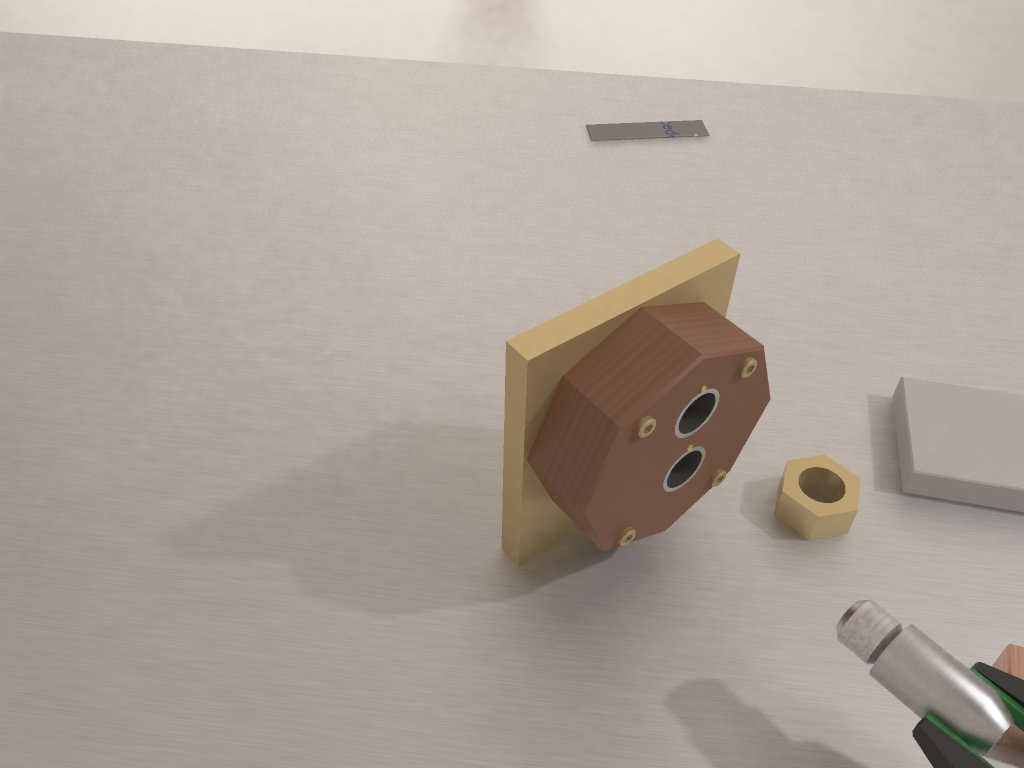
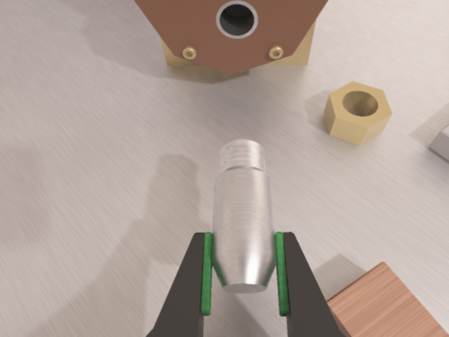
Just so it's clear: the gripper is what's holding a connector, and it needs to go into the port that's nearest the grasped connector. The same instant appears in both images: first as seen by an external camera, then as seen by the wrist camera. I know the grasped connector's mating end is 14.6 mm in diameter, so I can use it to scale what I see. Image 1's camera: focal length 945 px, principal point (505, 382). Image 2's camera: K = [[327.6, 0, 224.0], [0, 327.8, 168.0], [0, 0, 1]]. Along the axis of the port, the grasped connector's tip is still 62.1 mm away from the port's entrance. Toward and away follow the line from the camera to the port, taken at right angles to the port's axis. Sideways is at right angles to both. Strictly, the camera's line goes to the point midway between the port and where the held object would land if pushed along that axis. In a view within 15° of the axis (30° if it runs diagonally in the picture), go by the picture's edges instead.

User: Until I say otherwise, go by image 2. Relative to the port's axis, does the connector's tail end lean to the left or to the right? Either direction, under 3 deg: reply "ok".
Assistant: ok
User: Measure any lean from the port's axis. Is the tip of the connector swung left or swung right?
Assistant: It's swung left.
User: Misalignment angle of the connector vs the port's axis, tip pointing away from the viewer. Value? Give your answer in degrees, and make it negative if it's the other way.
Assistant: 1
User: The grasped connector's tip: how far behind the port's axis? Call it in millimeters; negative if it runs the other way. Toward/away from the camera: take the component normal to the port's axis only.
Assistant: 6
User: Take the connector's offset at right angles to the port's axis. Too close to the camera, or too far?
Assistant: Too far.
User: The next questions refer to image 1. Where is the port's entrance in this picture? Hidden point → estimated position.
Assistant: (684, 469)
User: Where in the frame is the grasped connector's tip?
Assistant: (848, 614)
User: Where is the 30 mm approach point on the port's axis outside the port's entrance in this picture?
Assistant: (756, 533)
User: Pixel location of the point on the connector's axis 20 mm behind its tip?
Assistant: (910, 665)
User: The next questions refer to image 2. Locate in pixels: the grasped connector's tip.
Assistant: (242, 147)
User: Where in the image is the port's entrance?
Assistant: (236, 20)
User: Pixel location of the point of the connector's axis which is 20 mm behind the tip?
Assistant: (243, 200)
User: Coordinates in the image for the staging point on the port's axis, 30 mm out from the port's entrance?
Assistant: (233, 69)
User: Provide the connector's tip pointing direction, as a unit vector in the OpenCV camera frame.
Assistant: [0.02, -0.84, 0.54]
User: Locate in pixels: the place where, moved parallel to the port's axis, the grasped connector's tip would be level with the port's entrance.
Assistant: (246, 32)
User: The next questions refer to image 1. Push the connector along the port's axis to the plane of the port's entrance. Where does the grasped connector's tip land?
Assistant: (690, 475)
